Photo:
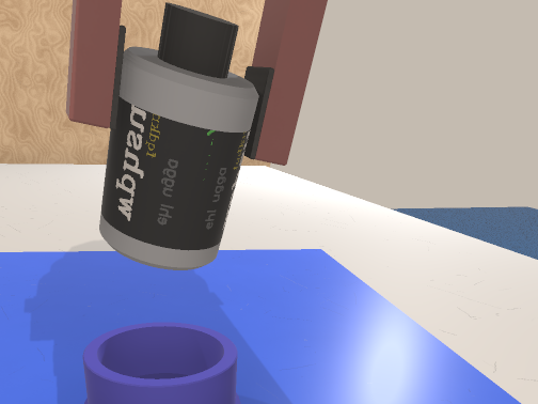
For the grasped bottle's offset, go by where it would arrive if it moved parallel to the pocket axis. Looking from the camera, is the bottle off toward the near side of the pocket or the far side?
Near side
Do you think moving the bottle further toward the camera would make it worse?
Yes
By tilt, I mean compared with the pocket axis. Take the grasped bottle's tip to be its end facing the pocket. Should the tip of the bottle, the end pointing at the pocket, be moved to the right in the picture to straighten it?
Yes
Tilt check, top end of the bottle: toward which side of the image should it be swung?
Left
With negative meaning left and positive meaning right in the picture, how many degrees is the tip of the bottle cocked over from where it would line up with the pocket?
-11.8°
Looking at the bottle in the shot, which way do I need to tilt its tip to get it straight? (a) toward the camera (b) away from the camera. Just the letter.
a
